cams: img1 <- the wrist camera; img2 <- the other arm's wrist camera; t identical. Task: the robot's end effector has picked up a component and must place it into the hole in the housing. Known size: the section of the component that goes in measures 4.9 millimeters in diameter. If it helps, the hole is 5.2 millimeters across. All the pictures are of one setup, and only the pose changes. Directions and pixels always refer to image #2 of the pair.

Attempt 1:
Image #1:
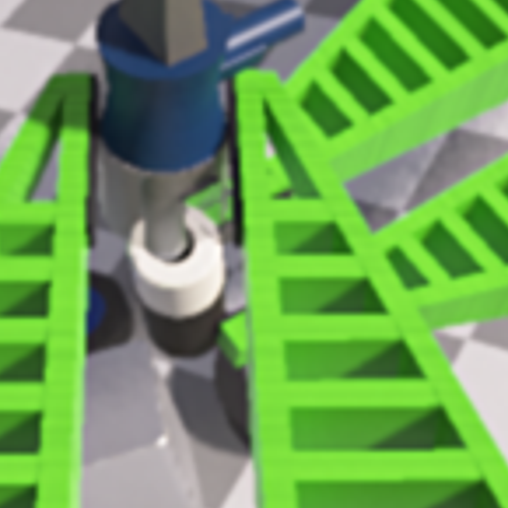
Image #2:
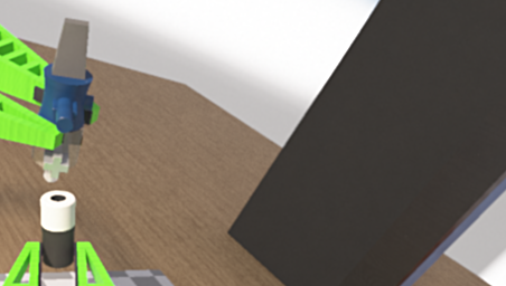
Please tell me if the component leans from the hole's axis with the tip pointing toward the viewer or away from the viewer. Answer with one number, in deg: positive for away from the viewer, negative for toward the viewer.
+11

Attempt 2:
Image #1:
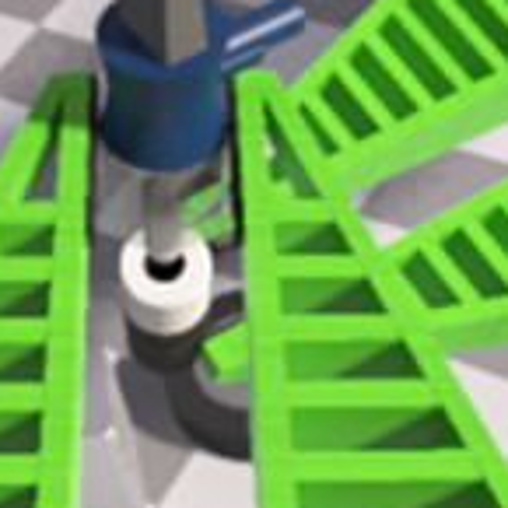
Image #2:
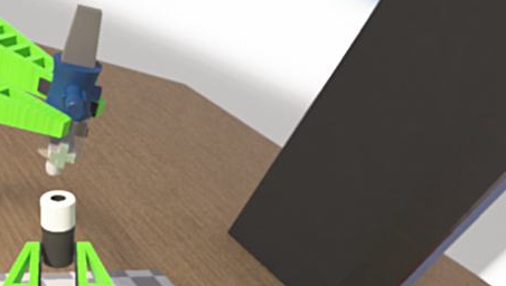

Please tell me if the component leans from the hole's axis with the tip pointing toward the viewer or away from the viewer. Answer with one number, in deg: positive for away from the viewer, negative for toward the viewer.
+8

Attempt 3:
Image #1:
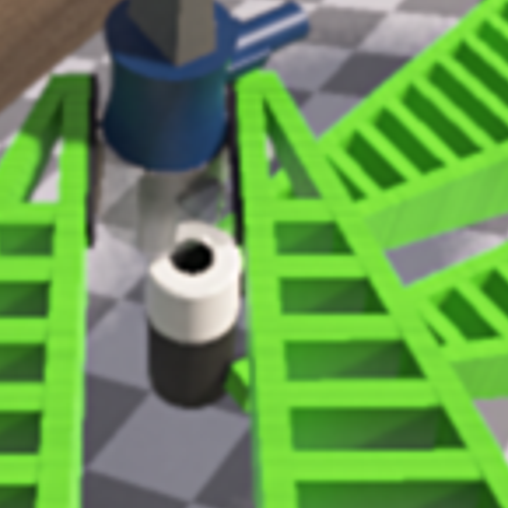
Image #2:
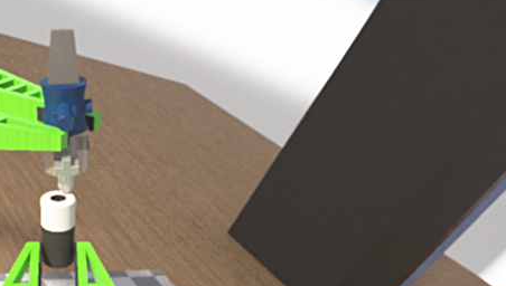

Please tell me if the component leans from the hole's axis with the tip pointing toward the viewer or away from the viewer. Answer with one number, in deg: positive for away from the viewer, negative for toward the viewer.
+3

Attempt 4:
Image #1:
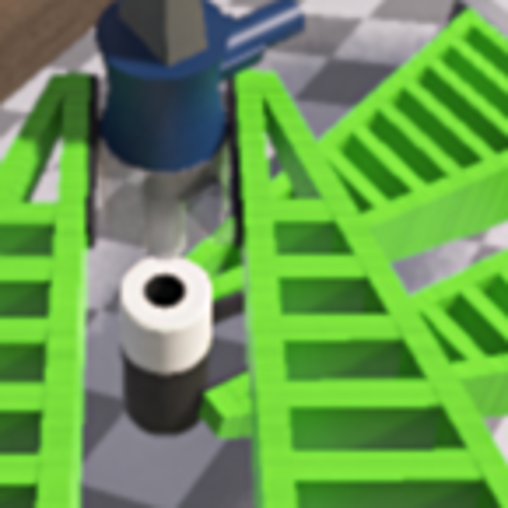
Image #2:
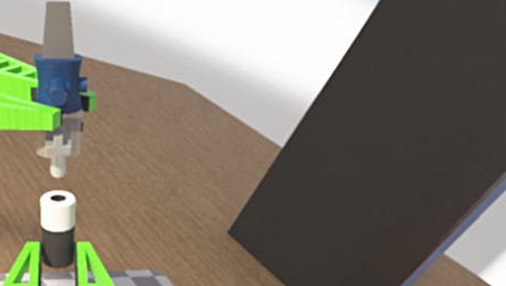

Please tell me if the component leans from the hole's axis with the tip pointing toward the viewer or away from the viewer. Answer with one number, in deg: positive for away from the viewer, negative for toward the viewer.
0

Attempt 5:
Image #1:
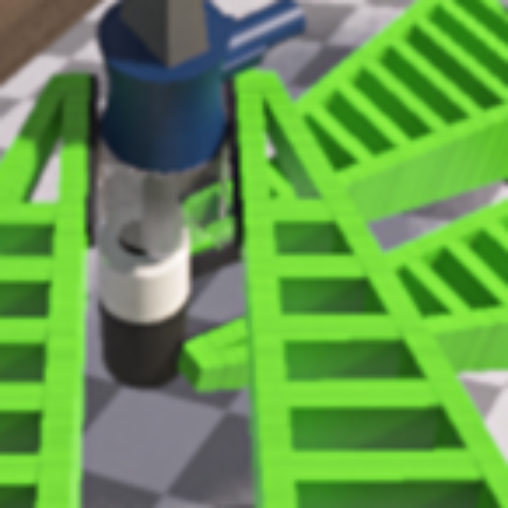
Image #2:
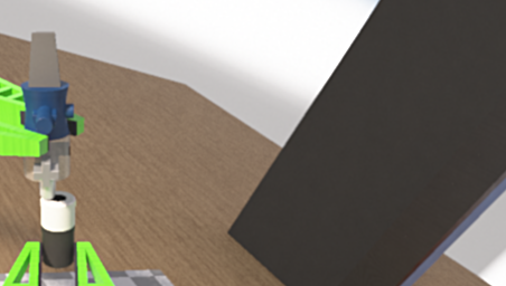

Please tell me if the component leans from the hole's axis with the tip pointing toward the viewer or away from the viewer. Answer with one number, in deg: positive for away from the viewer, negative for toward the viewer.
0
